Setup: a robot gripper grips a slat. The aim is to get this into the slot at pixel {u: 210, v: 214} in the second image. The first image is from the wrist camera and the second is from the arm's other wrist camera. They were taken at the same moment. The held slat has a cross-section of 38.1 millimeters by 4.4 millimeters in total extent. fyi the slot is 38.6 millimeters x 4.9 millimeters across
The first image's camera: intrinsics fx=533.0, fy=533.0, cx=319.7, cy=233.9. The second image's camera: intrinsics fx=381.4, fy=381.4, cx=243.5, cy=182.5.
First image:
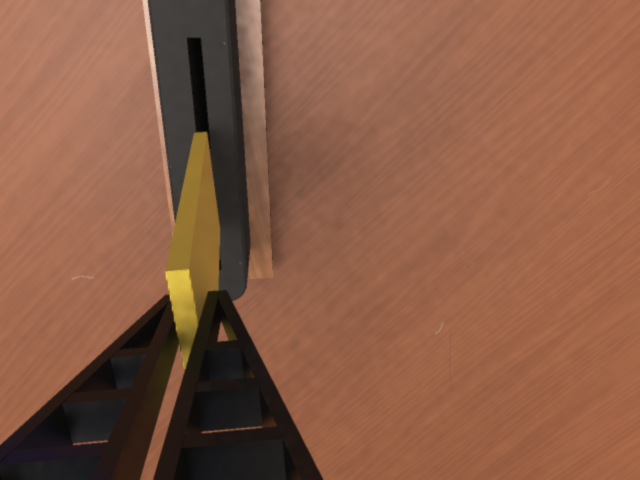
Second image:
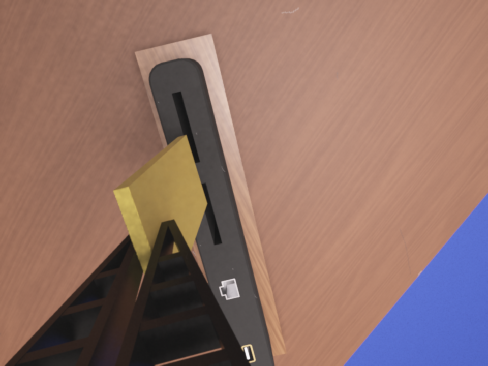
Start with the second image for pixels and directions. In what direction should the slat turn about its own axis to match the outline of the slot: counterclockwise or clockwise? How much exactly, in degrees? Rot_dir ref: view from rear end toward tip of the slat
Clockwise, 2°
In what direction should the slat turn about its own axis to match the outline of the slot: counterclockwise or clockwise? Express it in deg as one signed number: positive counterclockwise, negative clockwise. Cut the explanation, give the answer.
-2
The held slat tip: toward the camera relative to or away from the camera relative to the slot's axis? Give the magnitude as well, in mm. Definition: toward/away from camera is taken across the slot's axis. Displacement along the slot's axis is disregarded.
Toward, 27 mm
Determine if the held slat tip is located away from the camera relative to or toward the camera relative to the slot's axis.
Toward
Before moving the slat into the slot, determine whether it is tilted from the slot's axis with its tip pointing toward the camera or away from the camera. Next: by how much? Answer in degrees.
Away, 2°
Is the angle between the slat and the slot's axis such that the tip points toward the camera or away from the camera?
Away
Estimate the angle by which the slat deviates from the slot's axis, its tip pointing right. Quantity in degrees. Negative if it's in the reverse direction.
+5
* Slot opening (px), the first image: (199, 95)
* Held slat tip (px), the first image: (207, 183)
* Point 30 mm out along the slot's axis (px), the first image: (187, 110)
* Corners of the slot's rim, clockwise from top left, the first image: (186, 37), (201, 37), (210, 148), (197, 148)
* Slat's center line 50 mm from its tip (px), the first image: (201, 247)
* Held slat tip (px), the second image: (193, 171)
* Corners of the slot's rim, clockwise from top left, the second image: (197, 184), (205, 182), (222, 243), (214, 245)
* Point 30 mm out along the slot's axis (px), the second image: (208, 238)
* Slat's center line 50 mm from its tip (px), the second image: (174, 201)
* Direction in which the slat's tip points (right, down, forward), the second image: [0.02, -0.27, 0.96]
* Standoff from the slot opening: 9 mm
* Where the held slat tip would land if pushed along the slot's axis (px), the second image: (194, 166)
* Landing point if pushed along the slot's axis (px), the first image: (210, 176)
